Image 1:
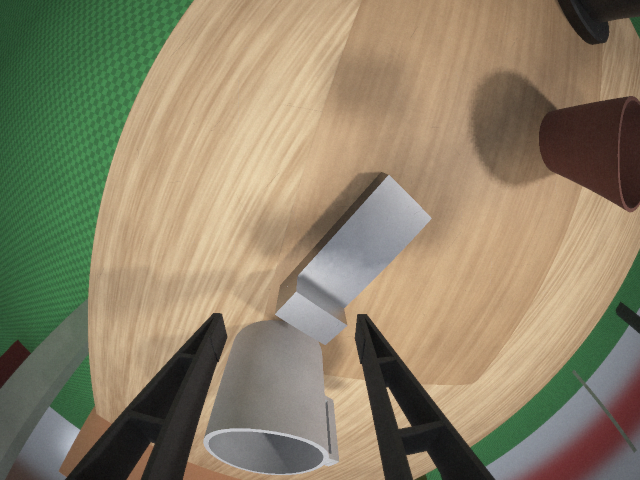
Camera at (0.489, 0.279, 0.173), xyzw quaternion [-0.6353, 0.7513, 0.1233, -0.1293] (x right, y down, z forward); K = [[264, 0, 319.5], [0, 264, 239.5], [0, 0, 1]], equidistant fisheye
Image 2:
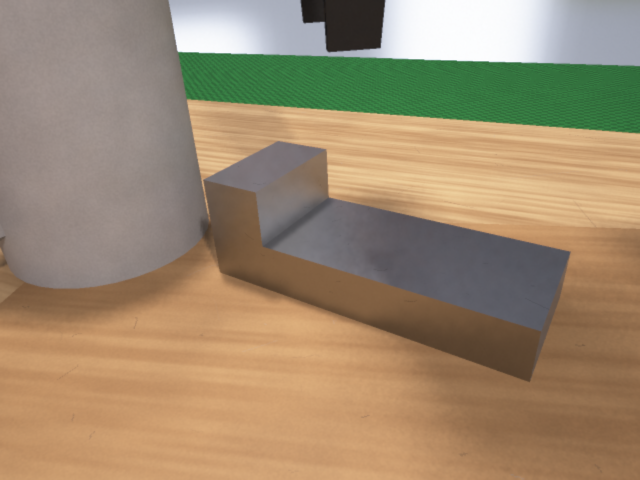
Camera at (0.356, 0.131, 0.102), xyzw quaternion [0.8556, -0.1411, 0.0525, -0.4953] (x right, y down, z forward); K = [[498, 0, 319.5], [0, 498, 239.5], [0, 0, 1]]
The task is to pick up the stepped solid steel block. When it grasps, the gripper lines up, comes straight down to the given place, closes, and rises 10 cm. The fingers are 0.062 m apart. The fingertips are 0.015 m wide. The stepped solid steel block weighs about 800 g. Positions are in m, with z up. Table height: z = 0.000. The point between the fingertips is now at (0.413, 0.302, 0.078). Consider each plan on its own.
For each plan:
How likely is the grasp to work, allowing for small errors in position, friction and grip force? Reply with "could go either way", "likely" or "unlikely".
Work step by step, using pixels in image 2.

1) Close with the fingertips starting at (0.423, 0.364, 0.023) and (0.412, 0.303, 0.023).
Open fingertips: (318, 132) and (339, 181)
Their height above the table: 0.023 m
Way in: a finger hits the stepped solid steel block at (320, 149).
Answer: unlikely

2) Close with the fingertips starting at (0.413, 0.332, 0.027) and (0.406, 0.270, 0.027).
Open fingertips: (319, 148) and (351, 210)
Their height above the table: 0.027 m
Way in: clear.
The fingers overlap it by 0.011 m from their tips.
They meet a corner or a slope.
That's too steep for friction to hold.
Answer: unlikely
